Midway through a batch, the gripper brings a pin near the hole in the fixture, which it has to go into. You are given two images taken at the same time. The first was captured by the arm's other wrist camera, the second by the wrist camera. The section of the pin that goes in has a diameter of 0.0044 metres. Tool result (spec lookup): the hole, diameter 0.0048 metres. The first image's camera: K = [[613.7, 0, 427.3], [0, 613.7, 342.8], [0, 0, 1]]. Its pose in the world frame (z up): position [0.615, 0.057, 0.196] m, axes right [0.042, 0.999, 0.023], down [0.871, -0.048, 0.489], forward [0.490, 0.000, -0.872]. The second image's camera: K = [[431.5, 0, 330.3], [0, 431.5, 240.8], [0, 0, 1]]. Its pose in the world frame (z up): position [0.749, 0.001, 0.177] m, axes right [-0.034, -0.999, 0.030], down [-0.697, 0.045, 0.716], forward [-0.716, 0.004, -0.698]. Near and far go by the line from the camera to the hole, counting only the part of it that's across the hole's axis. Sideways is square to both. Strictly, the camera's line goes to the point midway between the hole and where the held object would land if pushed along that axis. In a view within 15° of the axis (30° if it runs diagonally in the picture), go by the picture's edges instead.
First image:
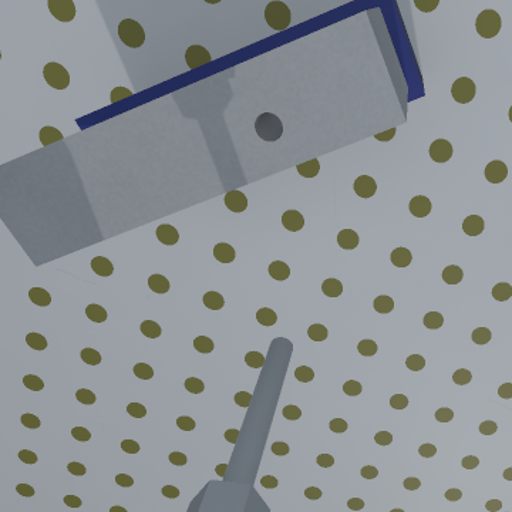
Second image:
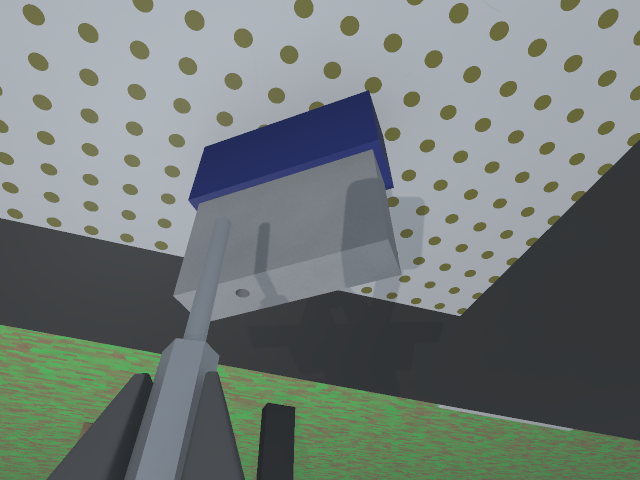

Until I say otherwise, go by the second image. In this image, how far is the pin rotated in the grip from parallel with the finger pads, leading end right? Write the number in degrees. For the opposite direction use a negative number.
0

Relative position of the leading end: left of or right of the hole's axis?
left

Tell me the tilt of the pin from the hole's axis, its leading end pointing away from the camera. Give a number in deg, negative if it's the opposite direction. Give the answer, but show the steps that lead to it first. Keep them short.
If it were straight, the pin would be seen about 44° from end-on
It's seen about 41° from end-on
Its rear end leans 44 - 41 = 3° toward the camera, so its leading end points away from the camera
=> 3

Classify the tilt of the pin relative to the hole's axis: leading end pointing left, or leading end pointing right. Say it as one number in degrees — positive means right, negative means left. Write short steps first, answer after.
Leading end at (223, 222)
50 mm back along its center line: (179, 402)
If it were straight, that would be at (183, 410)
The difference has a component of 4.9 px left
At about 5.79 px/mm, that's 4.9 / 5.79 = 0.8 mm
Its rear end leans asin(0.8 / 50) = 1° that way, so its leading end points right
=> 1

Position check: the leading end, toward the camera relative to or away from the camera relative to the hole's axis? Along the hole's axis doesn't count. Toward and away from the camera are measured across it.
toward
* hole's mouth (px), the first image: (268, 127)
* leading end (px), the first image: (282, 345)
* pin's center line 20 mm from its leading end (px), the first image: (260, 412)
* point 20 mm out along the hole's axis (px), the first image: (240, 152)
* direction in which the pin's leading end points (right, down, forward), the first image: [-0.02, -0.55, 0.84]
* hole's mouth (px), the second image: (242, 293)
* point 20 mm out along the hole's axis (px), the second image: (235, 345)
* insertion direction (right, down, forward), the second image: [-0.03, -0.72, 0.70]
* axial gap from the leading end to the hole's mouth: 6.7 mm
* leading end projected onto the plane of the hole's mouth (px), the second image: (226, 206)
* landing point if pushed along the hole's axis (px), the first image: (288, 329)

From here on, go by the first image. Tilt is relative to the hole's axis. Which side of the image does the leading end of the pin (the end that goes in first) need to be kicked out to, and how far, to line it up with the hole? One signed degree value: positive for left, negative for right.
-2°

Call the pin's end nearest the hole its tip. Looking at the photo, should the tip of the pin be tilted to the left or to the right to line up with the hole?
To the right.
